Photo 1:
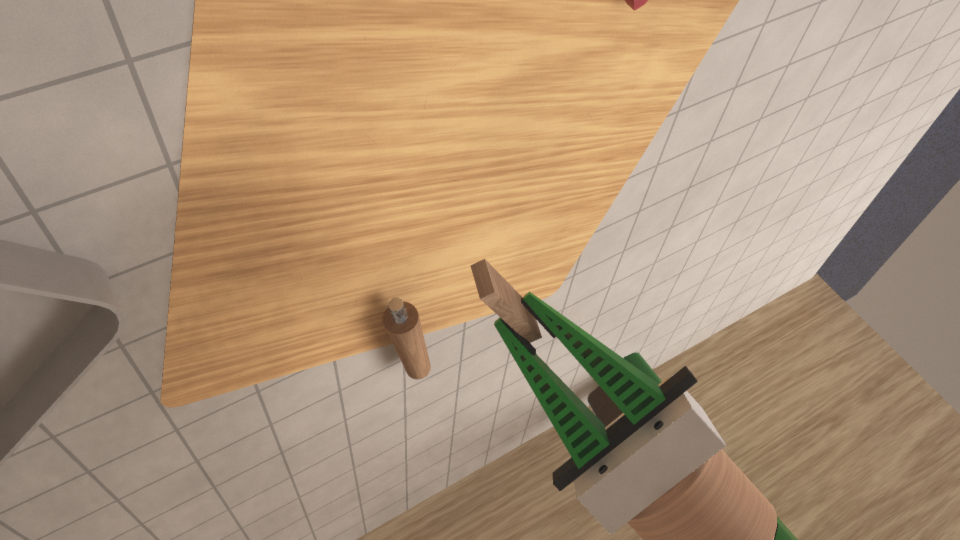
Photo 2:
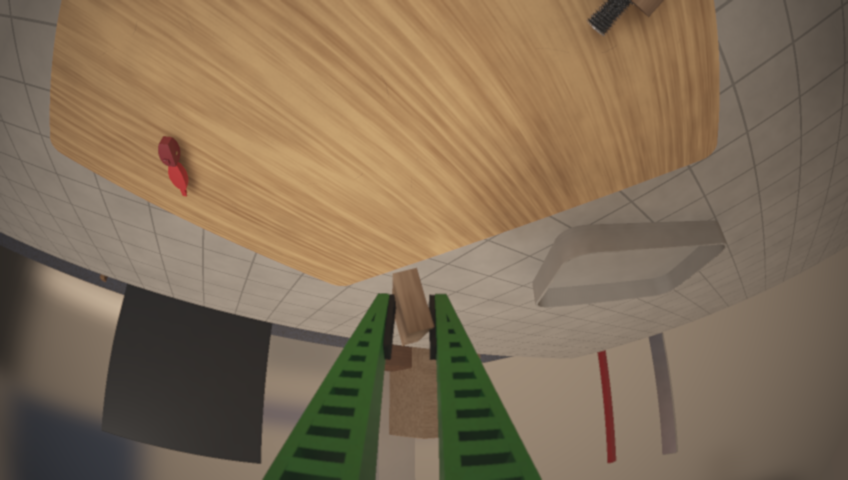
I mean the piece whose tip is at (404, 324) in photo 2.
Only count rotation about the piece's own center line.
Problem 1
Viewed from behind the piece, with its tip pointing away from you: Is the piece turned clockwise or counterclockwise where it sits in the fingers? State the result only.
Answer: counterclockwise

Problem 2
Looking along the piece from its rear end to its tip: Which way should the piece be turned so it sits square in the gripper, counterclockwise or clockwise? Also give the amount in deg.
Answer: 16° clockwise

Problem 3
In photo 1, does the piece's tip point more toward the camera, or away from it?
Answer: toward

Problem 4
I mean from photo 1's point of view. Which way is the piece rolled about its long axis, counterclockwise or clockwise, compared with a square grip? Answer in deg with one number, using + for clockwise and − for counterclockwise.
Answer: +16
